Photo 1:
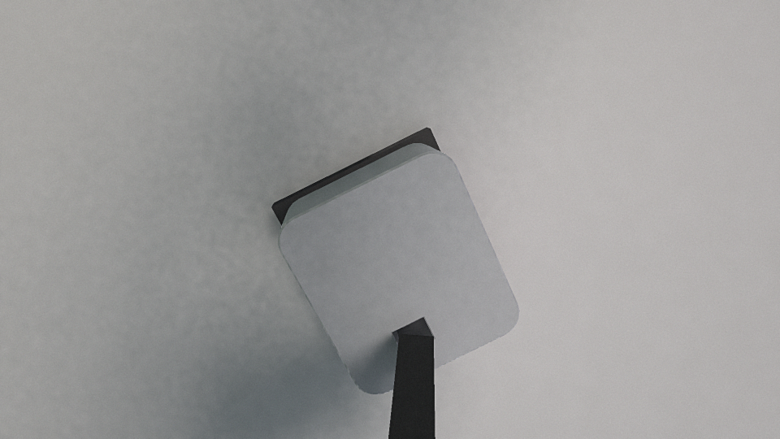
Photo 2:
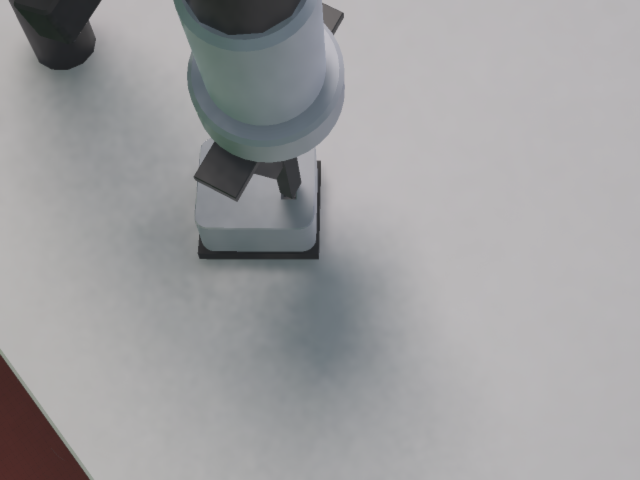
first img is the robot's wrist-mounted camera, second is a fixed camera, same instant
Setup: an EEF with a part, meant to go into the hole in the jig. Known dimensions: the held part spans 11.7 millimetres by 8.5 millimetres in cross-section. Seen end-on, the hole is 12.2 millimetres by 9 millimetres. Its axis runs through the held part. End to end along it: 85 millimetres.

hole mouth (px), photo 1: (413, 335)
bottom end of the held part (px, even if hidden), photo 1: (415, 344)
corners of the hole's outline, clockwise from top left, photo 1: (392, 333), (423, 317), (434, 338), (403, 353)
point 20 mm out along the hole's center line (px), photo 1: (423, 365)
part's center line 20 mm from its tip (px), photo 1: (414, 380)
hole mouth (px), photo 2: (288, 190)
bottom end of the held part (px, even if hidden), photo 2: (290, 188)
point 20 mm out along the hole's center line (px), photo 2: (286, 173)
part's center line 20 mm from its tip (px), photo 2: (288, 178)
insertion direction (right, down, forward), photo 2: [0.03, 0.43, 0.90]
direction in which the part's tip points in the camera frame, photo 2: [0.03, 0.24, 0.97]
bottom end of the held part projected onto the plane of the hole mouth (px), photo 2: (291, 190)
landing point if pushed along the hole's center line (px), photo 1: (414, 340)
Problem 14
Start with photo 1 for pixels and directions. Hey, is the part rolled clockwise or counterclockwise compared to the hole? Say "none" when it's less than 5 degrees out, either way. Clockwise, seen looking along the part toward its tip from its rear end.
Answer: clockwise
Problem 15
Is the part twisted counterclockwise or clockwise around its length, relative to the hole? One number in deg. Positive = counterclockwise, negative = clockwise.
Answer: -28
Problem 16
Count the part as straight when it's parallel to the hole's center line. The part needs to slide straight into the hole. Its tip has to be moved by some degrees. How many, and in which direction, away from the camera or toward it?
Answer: 2 degrees, away from the camera.
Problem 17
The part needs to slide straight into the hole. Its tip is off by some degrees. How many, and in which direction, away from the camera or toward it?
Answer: 2 degrees, toward the camera.
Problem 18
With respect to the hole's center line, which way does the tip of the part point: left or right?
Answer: right
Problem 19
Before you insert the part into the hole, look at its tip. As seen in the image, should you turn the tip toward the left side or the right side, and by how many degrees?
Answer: The left side, 12 degrees
